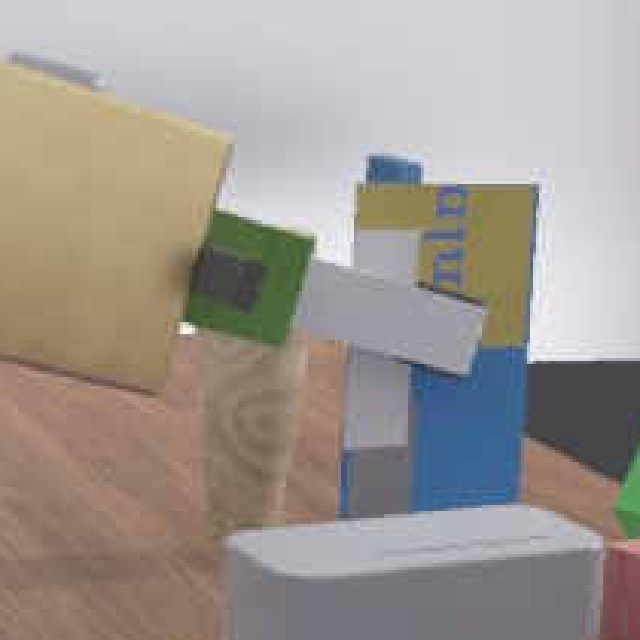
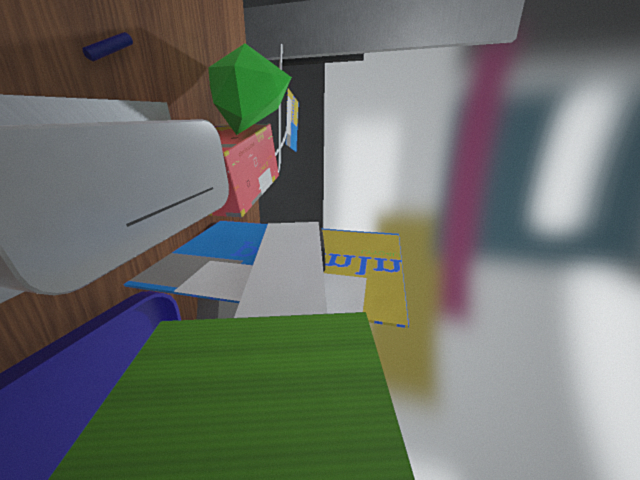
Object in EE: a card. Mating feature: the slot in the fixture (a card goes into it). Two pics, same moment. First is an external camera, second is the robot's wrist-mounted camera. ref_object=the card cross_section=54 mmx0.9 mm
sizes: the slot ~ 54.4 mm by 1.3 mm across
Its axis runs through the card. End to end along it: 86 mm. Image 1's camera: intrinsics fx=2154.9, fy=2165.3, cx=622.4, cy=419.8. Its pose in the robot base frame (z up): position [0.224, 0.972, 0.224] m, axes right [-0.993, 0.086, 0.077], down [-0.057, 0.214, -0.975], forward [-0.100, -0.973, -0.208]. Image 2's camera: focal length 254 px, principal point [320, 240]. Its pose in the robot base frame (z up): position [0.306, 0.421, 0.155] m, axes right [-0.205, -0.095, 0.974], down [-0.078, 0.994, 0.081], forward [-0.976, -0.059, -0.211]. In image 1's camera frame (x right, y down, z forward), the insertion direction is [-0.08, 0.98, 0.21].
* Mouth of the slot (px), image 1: [466, 545]
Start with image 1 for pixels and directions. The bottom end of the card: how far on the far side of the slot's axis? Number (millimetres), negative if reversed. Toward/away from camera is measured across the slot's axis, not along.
-20
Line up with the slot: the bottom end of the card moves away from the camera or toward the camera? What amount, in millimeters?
Away, 20 mm
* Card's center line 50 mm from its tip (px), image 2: [300, 257]
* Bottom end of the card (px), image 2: [183, 246]
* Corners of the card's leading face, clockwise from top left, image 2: [127, 281], [218, 221], [219, 223], [128, 283]
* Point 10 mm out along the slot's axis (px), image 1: [468, 510]
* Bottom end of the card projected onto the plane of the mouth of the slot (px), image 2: [154, 243]
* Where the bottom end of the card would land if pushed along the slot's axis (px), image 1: [427, 563]
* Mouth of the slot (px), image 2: [178, 202]
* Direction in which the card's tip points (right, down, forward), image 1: [-0.08, 0.98, 0.21]
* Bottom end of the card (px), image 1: [431, 511]
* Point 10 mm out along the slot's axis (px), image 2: [197, 204]
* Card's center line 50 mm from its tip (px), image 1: [442, 323]
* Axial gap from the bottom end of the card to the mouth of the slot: 14 mm
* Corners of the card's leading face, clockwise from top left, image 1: [343, 519], [512, 503], [514, 504], [345, 520]
